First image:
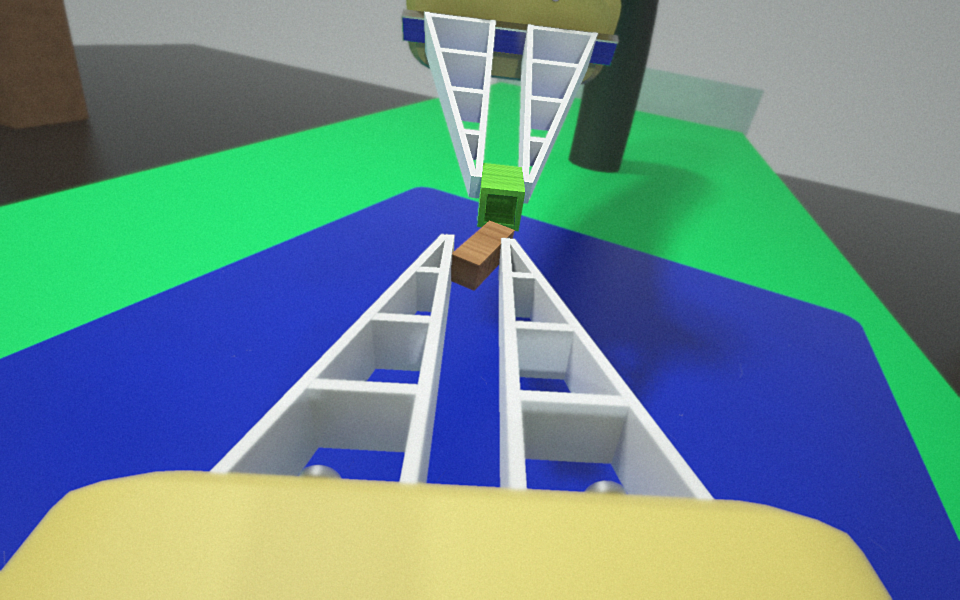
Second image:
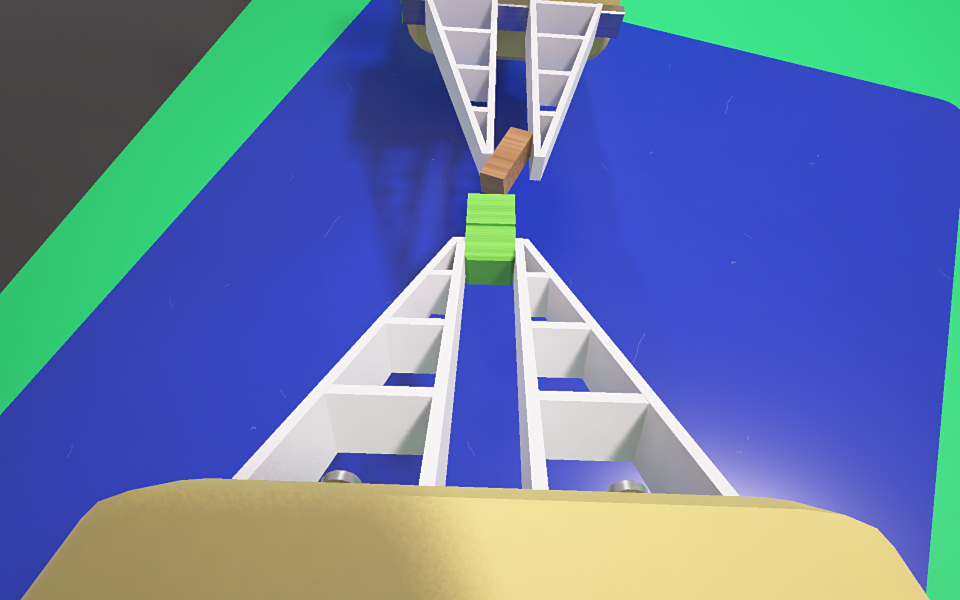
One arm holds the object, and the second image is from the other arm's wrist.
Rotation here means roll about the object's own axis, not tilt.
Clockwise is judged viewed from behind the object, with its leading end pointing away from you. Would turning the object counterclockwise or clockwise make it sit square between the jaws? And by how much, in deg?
6.9° counterclockwise

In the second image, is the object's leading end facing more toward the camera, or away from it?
toward

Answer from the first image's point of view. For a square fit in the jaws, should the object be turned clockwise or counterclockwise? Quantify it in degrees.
6.9° counterclockwise

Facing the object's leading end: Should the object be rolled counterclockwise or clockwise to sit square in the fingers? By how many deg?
6.9° clockwise
